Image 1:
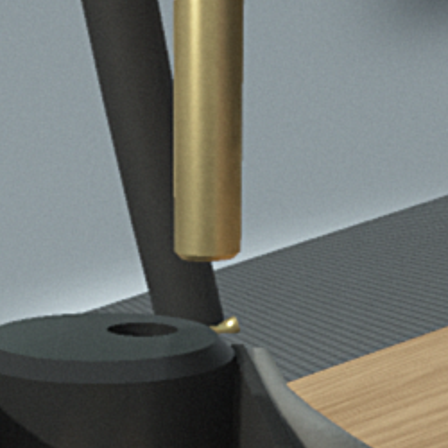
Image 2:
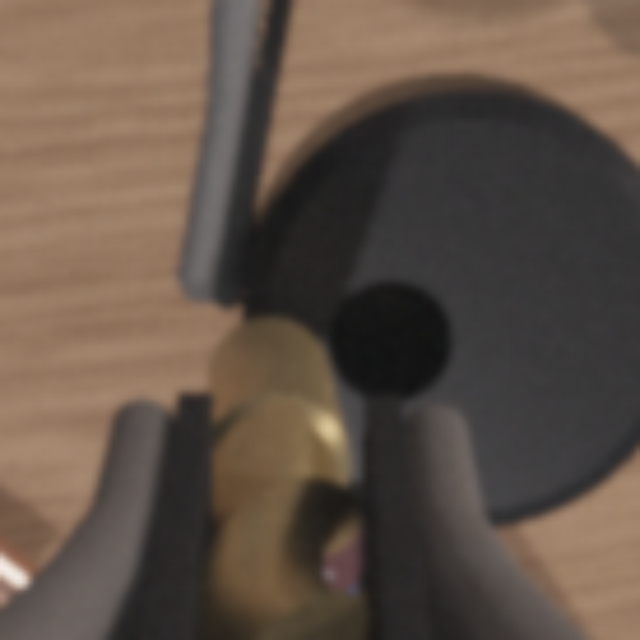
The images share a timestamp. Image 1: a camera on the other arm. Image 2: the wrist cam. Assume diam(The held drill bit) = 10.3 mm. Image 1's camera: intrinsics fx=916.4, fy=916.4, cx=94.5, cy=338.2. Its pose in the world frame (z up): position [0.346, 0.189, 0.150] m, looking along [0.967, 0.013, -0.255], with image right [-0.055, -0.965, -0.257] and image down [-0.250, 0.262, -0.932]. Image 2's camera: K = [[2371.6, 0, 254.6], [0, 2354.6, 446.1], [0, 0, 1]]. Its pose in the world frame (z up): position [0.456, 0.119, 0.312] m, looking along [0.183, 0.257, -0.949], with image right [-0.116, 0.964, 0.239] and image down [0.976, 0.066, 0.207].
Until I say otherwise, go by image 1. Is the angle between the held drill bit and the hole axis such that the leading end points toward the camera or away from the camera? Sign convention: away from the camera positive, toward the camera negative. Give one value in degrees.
2
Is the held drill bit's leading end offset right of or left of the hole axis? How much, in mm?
Right, 10 mm
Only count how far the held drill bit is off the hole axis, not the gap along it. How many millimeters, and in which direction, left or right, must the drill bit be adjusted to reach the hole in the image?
10 mm, left
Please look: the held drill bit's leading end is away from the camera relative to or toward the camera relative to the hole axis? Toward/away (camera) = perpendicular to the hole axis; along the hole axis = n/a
Away
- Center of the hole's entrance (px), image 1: (142, 329)
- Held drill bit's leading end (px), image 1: (207, 257)
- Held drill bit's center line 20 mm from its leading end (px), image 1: (208, 125)
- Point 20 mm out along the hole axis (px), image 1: (142, 199)
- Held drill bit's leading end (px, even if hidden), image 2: (268, 376)
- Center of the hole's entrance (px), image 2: (390, 342)
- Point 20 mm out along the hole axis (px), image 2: (399, 386)
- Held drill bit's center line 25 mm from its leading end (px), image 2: (272, 432)
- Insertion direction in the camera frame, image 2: [0.02, -0.22, 0.97]
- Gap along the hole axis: 11 mm
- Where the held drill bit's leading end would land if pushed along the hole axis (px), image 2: (269, 352)
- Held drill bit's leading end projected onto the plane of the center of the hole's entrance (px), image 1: (206, 325)
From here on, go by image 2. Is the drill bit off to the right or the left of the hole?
It's off to the left.
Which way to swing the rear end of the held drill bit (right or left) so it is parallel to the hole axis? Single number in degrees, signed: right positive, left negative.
-2
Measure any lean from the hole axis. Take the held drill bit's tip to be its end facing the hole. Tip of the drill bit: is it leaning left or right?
Left.
